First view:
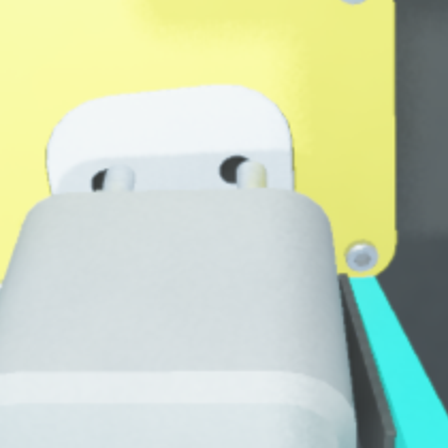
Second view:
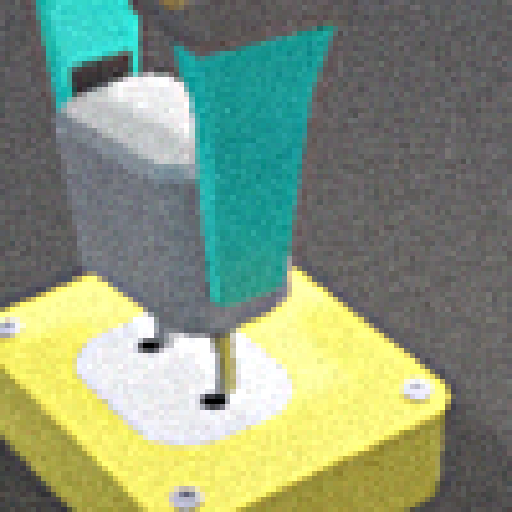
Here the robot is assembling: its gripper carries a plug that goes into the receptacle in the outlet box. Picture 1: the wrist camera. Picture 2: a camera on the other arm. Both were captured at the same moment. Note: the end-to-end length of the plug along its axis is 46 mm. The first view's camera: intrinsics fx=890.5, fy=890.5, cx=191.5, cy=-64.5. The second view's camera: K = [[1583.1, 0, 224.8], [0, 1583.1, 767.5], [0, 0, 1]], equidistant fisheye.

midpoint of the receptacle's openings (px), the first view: (172, 176)
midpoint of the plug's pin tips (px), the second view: (198, 365)
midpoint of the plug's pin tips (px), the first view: (186, 172)
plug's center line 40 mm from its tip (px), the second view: (165, 151)
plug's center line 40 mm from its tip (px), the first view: (161, 417)
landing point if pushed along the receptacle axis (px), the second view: (198, 374)
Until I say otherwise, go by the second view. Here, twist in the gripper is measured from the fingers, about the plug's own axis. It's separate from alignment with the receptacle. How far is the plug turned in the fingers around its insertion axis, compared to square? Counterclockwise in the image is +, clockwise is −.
3°
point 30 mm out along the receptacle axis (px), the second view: (175, 222)
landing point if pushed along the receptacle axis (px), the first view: (185, 164)
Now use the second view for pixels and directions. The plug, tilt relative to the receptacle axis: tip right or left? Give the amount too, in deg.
right, 5°
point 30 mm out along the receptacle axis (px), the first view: (181, 332)
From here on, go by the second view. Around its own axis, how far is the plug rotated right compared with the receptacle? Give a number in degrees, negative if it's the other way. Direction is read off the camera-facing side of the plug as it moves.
-1
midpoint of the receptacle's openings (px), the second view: (181, 372)
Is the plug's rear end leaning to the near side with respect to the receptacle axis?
no
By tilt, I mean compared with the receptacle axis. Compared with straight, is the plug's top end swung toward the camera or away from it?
The top end is swung away from the camera.
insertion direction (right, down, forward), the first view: [-0.06, -0.35, 0.94]
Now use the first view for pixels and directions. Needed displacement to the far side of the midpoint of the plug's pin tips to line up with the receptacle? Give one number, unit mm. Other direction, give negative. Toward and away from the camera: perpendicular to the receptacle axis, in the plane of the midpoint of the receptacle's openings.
2.0
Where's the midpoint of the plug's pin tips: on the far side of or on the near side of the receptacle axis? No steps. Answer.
near side
